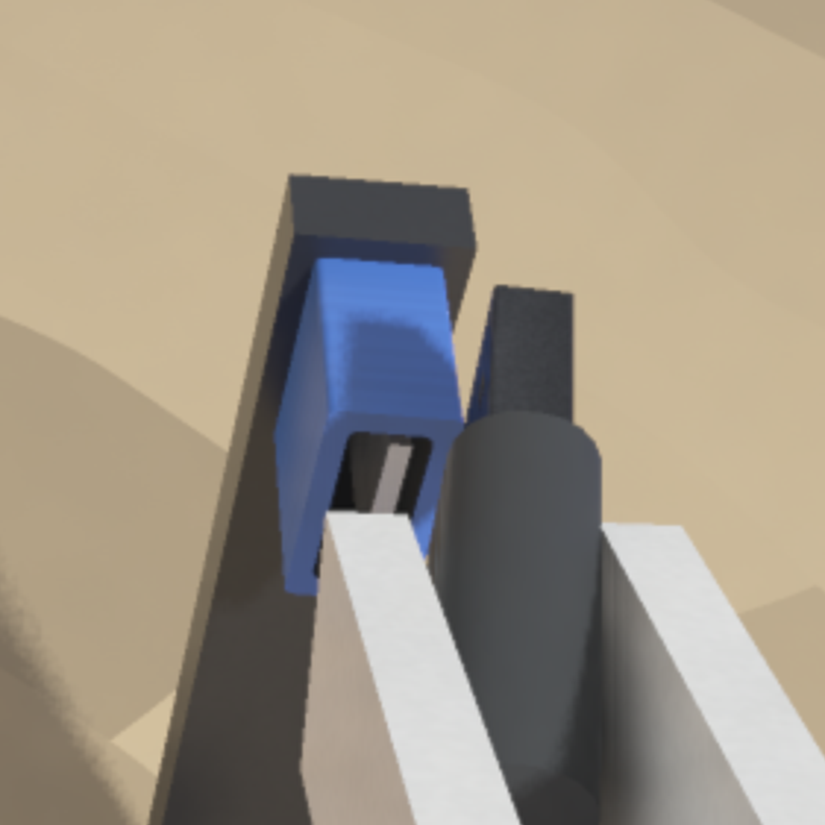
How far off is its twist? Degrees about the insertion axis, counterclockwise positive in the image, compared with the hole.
+3
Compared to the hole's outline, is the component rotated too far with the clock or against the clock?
against
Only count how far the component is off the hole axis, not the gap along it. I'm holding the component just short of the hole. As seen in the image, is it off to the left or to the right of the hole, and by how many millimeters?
To the right, 9 mm
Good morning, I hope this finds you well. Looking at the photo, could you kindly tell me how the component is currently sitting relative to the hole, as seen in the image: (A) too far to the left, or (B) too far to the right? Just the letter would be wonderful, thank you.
B
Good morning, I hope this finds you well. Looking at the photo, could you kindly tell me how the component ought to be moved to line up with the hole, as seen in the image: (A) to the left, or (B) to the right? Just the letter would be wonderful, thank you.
A
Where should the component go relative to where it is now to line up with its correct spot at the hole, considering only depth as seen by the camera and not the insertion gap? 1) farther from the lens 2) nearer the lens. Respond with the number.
1
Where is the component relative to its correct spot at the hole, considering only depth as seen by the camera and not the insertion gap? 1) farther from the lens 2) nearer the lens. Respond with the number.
2
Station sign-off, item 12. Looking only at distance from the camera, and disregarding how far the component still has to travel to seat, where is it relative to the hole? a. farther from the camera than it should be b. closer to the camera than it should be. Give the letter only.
b
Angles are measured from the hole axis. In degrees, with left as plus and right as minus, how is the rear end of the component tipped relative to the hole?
+7°
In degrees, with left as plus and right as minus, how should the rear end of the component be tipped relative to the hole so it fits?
-7°
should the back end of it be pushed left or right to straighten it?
right
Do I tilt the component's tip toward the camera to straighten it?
Yes.
